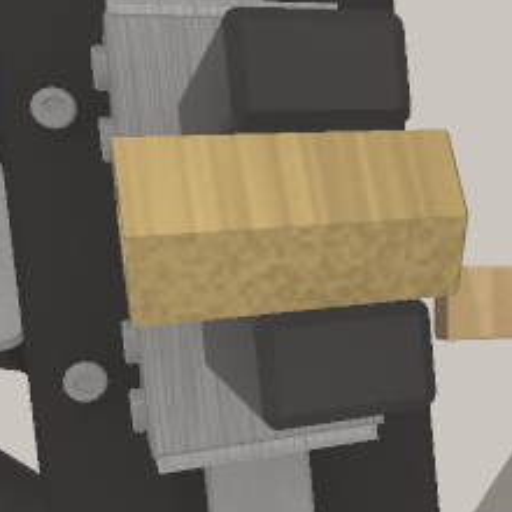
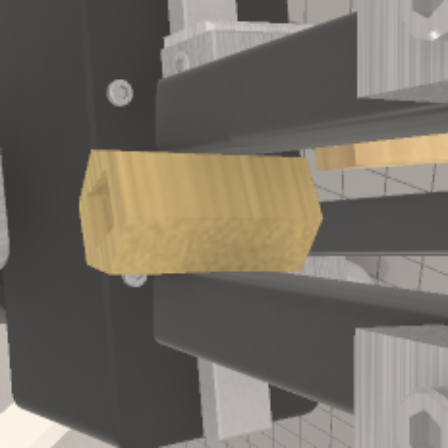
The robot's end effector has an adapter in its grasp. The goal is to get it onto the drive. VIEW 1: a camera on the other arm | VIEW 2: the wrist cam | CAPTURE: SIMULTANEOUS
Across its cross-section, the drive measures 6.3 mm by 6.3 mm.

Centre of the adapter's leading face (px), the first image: (440,210)
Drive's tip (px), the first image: (440,303)
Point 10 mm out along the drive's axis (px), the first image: (322,306)
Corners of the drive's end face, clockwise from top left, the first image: (433,269), (446,266), (448,340), (434,338)
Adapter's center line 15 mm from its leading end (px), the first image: (245,223)
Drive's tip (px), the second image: (333,140)
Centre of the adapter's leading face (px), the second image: (287,212)
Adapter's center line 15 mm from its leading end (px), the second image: (170,210)
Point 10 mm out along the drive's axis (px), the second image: (259,143)
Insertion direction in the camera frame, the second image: [0.90, -0.06, 0.42]
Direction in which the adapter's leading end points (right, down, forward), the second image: [0.95, 0.01, 0.32]
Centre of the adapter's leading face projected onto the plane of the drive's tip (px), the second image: (296,211)
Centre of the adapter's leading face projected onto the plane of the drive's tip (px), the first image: (455,211)

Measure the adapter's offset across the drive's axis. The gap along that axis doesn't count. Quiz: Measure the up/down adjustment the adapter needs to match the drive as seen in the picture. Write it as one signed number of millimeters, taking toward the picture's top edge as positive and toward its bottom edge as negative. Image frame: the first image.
-8 mm

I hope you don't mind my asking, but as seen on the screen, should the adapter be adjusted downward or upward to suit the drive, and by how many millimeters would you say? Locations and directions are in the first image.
Downward, 8 mm

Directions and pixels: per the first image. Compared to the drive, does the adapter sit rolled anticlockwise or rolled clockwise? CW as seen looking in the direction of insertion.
Anticlockwise

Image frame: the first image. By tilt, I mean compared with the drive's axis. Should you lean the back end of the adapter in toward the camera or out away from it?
away

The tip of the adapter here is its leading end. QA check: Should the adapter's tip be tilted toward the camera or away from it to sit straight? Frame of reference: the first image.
The tip should be tilted 6° toward the camera.

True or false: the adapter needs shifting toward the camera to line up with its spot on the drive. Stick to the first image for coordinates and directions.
False

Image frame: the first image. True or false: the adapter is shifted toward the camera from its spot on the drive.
True

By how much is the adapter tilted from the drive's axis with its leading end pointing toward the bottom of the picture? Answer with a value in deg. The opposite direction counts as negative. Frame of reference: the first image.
-4

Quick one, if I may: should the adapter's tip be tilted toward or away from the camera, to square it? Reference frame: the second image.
Away

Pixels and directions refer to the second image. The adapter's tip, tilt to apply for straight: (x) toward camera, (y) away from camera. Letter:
y
